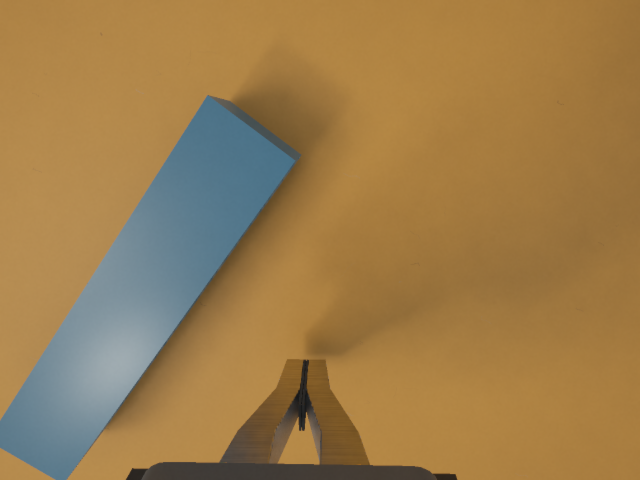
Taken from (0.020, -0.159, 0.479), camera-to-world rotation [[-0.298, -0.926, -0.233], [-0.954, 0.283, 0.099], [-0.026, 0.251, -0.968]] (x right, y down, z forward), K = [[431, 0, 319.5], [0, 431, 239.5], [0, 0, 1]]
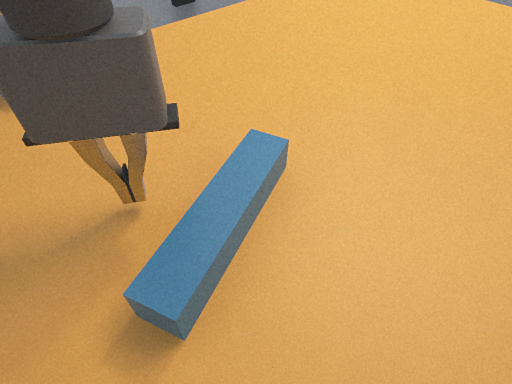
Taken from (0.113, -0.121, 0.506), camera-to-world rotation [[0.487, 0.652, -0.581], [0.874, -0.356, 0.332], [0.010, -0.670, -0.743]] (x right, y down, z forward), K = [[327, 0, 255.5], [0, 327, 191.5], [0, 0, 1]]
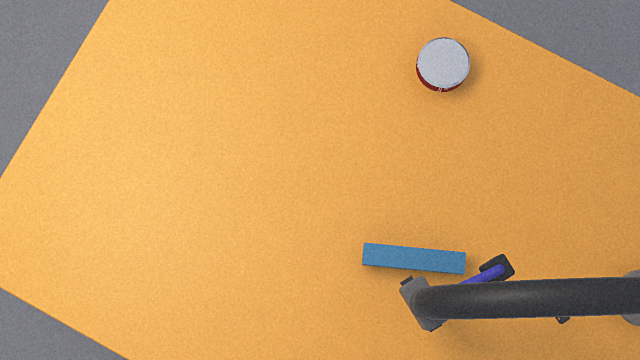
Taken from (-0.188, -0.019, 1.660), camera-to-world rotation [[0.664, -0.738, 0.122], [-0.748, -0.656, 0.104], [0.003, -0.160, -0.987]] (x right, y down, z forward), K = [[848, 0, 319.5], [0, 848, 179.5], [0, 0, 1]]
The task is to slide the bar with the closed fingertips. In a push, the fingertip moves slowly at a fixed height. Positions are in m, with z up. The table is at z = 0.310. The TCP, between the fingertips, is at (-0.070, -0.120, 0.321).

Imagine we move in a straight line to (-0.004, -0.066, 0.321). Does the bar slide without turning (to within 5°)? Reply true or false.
false
